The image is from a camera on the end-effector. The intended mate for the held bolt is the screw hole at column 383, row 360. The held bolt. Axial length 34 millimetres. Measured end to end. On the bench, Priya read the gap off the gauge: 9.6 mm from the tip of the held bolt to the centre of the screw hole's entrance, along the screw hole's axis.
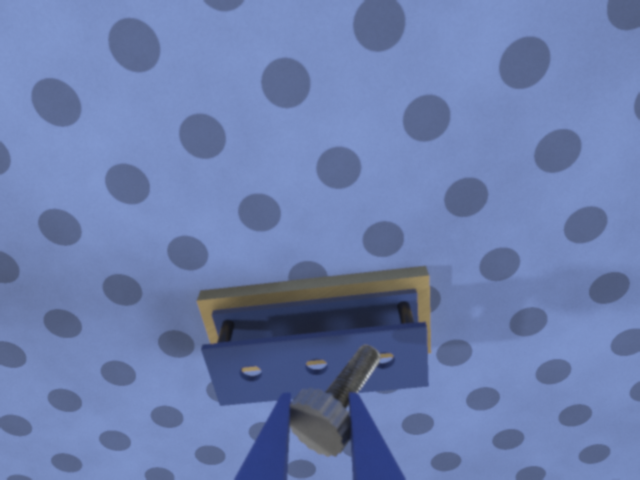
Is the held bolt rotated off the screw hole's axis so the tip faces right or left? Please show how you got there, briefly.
Tip at (370, 353)
30 mm back along its center line: (321, 418)
If it were straight, that would be at (380, 430)
The difference has a component of 56.9 px left
At about 3.57 px/mm, that's 56.9 / 3.57 = 15.9 mm
Its tail end leans asin(15.9 / 30) = 32° that way, so its tip points right
Answer: Right
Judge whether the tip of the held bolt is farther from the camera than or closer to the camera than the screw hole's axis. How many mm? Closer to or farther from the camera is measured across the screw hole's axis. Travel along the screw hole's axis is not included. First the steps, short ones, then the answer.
Tip at (370, 353), screw hole at (383, 360)
Gap along the axis ≈ 9.6 mm
Pushed straight in, it lands at (367, 334)
Its miss has a component of 28.1 px closer to the camera
Scale that way ≈ 2.14 px/mm
Offset = 28.1 / 2.14 = 13.1 mm
Answer: 13.1 mm closer
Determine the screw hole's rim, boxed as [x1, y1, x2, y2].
[372, 351, 394, 368]
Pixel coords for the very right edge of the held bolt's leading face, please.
(380, 356)
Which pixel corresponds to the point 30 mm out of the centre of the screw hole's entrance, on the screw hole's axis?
(394, 431)
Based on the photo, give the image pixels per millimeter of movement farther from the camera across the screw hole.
2.1
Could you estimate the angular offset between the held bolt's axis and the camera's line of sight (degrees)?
50
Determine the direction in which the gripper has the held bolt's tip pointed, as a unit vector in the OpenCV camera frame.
[0.53, -0.45, 0.72]
